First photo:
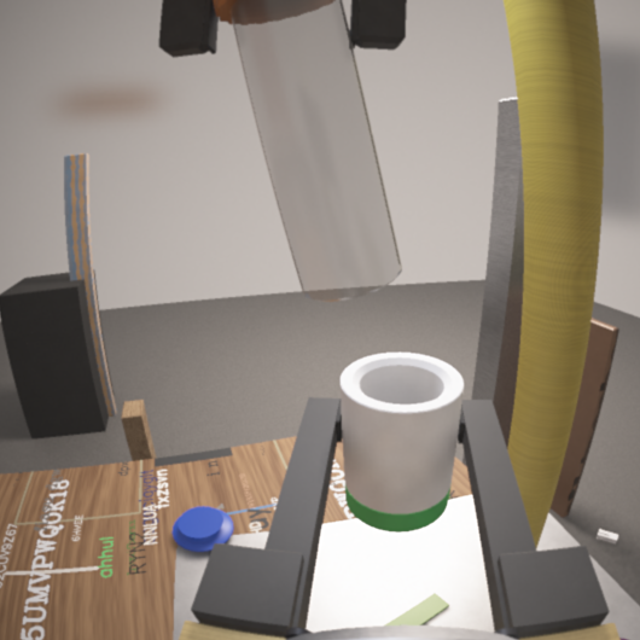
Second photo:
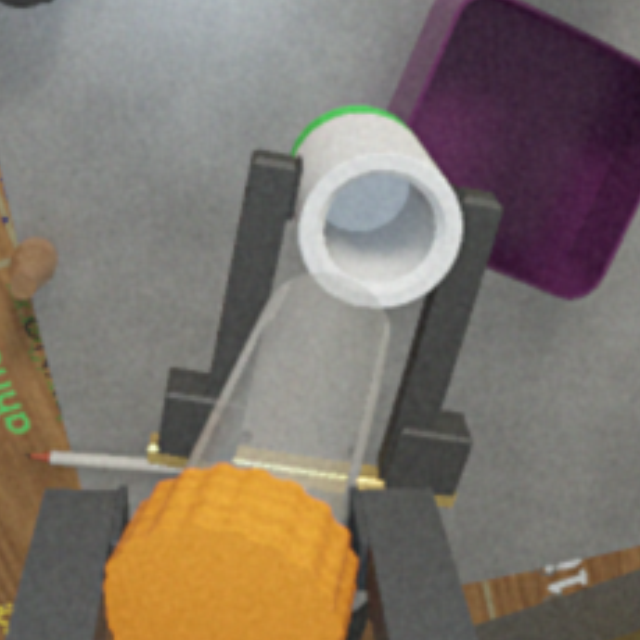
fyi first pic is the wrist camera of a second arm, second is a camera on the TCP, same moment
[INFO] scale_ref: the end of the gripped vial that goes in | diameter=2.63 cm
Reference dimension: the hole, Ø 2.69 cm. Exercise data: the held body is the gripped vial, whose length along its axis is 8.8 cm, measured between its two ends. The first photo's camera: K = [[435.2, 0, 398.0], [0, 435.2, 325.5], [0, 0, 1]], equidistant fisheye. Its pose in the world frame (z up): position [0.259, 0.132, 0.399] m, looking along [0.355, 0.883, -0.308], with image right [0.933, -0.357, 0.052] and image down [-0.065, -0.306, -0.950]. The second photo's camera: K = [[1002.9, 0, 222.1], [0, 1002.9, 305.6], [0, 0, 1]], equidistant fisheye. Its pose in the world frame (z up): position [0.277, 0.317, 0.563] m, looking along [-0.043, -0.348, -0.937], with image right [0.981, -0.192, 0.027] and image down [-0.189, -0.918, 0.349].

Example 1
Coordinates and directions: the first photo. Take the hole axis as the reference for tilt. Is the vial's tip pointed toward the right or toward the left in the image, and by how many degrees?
Toward the right, 13.7°
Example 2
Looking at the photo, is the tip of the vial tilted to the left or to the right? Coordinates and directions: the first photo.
To the right.
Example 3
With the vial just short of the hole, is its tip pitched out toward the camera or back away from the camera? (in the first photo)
Back away from the camera
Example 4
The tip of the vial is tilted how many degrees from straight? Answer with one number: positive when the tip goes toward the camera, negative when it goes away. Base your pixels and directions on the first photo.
-3.6°
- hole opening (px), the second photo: (381, 233)
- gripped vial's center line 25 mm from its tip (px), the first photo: (329, 187)
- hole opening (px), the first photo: (402, 378)
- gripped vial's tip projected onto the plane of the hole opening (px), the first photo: (354, 395)
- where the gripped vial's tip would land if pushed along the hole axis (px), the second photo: (313, 268)
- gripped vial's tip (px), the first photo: (353, 282)
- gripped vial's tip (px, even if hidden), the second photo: (326, 329)
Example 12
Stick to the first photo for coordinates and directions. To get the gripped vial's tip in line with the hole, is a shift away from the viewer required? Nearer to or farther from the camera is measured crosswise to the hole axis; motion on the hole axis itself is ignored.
yes
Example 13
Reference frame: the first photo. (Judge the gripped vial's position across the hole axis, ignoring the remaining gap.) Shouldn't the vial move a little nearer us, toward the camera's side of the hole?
No
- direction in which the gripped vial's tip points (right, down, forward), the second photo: [0.25, -0.42, 0.87]
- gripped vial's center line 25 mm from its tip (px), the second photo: (304, 390)
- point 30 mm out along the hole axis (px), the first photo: (405, 285)
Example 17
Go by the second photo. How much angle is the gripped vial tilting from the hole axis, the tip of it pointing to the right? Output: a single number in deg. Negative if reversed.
13.8
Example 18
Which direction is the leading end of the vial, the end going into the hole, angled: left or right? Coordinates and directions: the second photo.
right
